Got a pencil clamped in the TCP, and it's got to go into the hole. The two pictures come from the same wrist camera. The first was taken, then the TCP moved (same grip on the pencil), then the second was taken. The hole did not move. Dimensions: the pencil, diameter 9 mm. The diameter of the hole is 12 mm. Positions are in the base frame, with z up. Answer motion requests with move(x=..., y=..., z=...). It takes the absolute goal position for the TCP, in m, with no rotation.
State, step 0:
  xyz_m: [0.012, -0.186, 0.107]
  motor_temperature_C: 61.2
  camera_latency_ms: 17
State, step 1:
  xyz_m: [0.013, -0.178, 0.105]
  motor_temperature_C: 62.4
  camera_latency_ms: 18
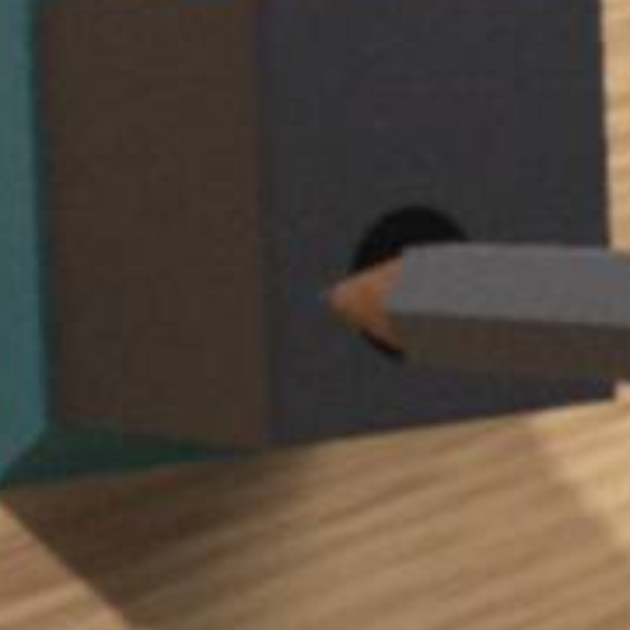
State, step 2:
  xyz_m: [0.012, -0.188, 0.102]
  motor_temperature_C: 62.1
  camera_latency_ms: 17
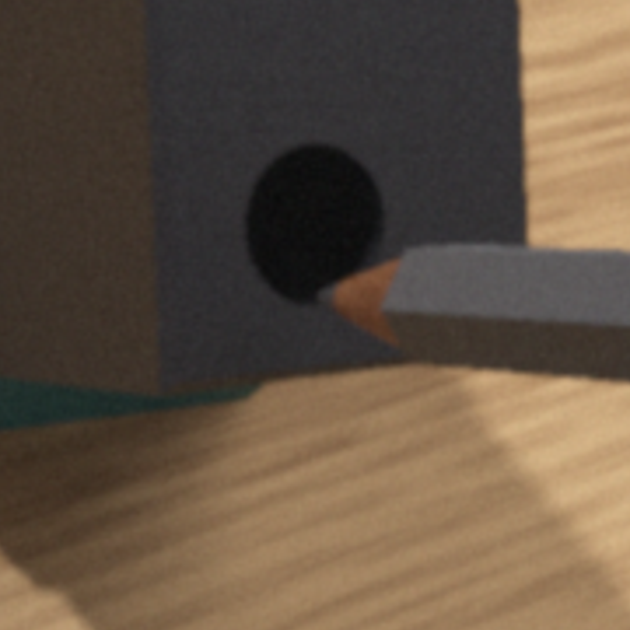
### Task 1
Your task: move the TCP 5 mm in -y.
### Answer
move(x=0.012, y=-0.193, z=0.102)
